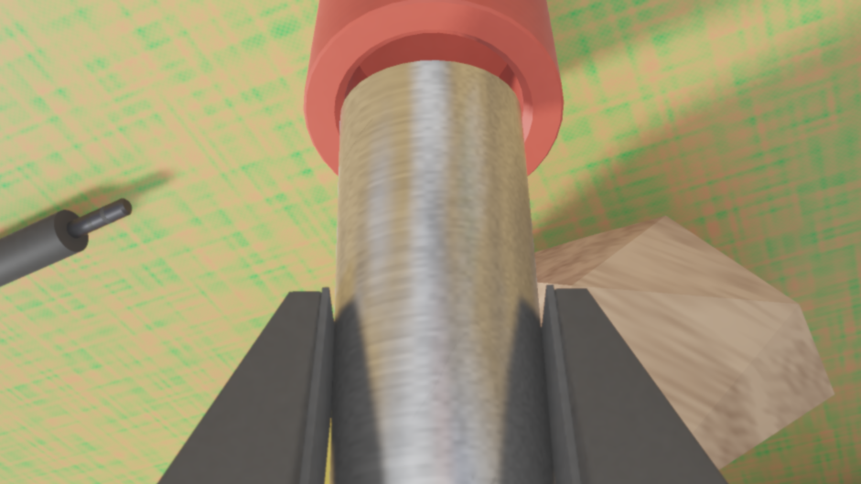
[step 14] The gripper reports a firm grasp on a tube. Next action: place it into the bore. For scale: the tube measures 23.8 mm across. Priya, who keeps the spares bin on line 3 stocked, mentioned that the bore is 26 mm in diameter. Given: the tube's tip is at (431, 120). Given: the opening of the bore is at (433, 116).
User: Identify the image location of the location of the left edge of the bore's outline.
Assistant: (343, 117)

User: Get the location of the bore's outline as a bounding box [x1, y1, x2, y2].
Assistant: [343, 38, 524, 184]

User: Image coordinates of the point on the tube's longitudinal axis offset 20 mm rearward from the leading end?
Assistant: (435, 254)

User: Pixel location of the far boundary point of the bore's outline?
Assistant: (434, 184)

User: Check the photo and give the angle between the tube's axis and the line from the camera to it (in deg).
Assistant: 53

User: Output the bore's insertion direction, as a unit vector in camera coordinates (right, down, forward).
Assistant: [0.00, -0.71, 0.71]

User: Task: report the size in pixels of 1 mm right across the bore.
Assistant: 7.0

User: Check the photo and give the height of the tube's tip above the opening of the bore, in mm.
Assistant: 9.3

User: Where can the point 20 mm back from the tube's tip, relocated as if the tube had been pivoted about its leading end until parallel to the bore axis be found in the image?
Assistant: (431, 225)

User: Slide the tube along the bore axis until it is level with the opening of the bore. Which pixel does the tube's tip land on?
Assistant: (430, 79)

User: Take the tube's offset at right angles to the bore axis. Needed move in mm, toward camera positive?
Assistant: -6.3 mm

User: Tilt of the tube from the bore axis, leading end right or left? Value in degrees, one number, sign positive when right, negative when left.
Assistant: -1

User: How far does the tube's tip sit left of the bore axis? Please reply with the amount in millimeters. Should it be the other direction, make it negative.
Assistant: 0.4

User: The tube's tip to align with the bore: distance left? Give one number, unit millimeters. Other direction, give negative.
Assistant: -0.4

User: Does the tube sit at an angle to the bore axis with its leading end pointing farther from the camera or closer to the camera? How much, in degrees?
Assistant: 16° closer

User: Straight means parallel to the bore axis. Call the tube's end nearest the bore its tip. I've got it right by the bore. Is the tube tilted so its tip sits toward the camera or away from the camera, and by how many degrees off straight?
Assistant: Tip toward the camera, 16°
